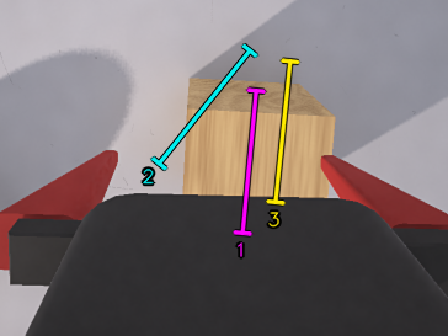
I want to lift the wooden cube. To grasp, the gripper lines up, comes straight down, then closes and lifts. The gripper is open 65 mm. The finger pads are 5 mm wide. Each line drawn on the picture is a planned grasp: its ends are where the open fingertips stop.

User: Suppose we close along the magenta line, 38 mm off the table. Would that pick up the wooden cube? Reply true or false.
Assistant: true
